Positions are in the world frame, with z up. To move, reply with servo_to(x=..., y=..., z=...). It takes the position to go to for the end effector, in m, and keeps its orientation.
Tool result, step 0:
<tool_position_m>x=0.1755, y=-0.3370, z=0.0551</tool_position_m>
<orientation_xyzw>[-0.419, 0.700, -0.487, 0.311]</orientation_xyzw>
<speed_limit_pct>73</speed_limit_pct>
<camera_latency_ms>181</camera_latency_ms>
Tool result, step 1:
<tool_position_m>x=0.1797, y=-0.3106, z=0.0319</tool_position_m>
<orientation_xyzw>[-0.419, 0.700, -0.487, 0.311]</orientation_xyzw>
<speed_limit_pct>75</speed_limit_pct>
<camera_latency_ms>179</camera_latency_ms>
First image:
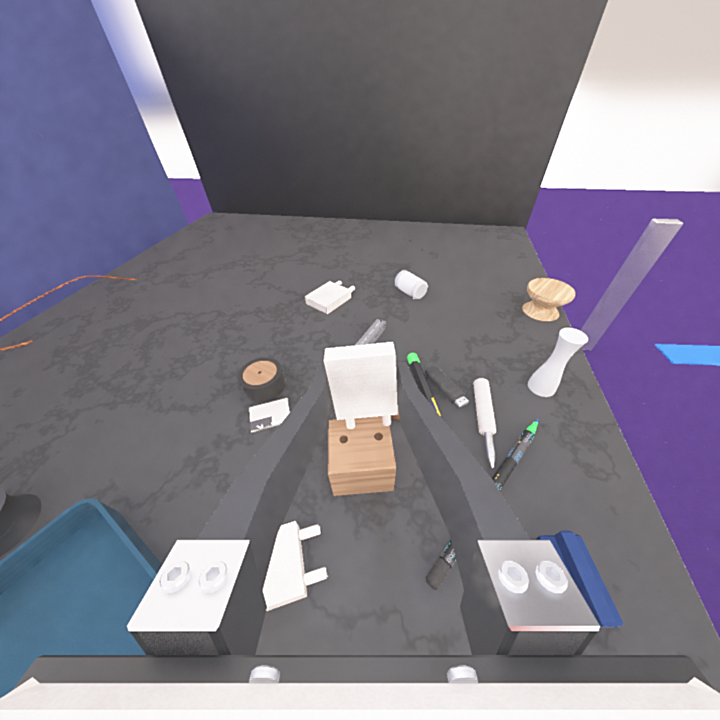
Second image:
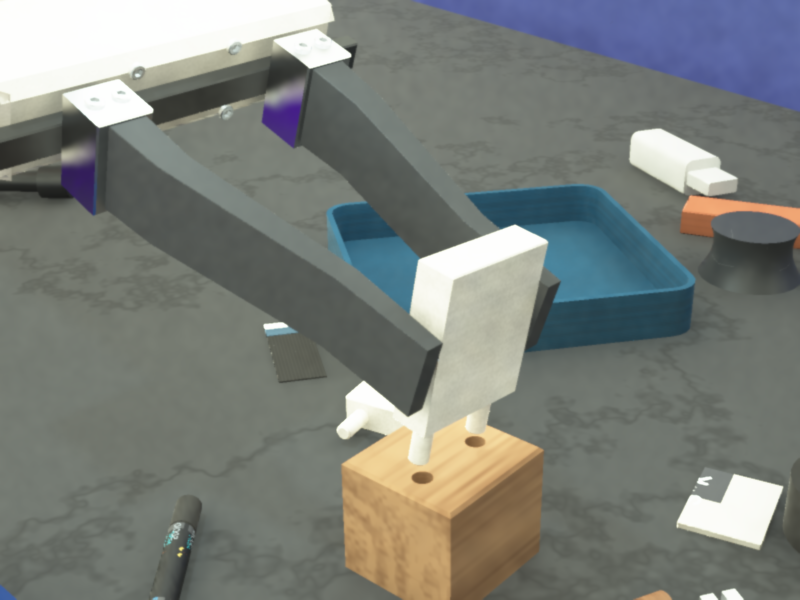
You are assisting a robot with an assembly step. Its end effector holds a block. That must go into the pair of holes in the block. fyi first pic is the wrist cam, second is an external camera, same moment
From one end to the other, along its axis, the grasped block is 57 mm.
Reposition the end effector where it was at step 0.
servo_to(x=0.1755, y=-0.3370, z=0.0551)
